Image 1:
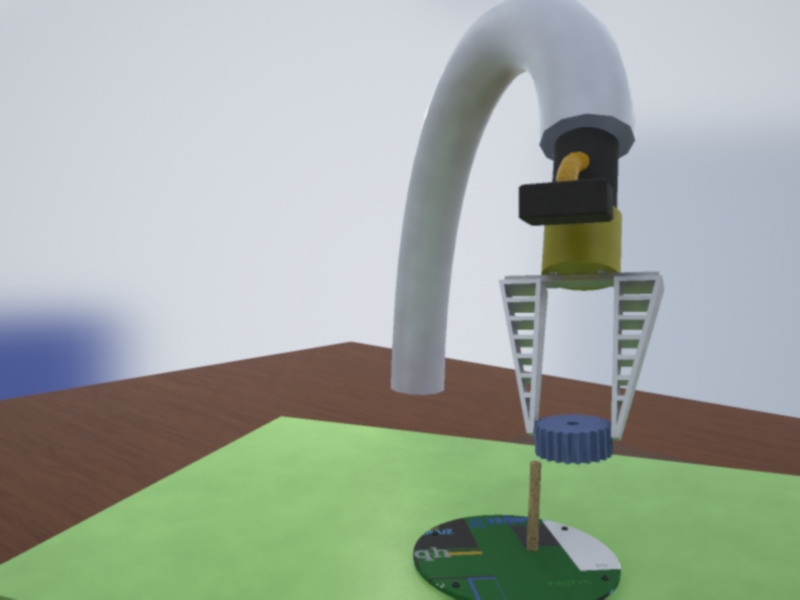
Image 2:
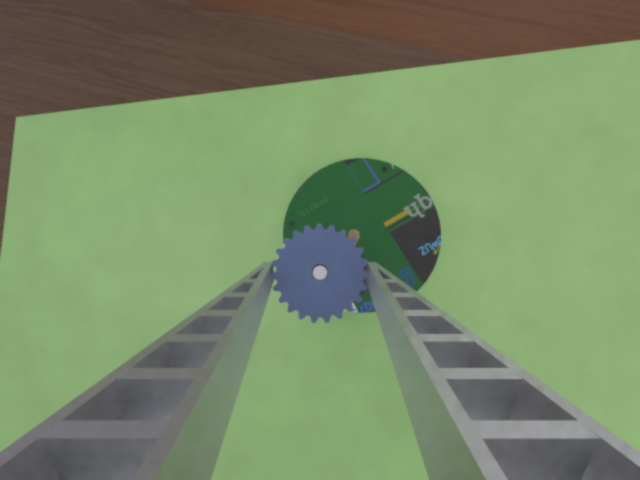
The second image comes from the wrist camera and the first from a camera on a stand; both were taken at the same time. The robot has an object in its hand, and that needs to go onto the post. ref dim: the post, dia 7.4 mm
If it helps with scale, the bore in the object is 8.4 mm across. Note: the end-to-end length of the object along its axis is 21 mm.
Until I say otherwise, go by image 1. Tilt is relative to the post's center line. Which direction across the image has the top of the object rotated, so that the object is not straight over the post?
Left
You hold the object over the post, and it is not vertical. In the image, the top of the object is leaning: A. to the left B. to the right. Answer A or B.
A
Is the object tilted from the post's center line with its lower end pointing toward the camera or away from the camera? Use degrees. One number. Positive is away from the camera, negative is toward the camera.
-1
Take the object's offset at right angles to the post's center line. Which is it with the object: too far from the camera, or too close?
Too far from the camera, 19.0 mm.
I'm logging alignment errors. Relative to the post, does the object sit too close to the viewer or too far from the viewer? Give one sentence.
It sits too far from the viewer.
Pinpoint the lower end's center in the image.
(573, 452)
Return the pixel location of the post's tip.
(535, 462)
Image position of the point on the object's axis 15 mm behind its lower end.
(572, 431)
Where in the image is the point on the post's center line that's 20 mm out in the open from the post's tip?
(537, 433)
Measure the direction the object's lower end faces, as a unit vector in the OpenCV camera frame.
[0.05, 0.99, 0.09]
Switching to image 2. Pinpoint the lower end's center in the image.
(319, 272)
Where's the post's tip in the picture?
(353, 235)
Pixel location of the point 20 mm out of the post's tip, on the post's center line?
(355, 229)
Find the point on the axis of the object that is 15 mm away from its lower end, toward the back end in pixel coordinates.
(319, 272)
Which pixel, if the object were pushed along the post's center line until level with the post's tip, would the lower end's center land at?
(320, 272)
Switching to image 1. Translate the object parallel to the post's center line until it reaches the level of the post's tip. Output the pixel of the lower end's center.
(573, 456)
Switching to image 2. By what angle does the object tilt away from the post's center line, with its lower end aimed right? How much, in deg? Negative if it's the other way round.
-4
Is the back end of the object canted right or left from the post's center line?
Right
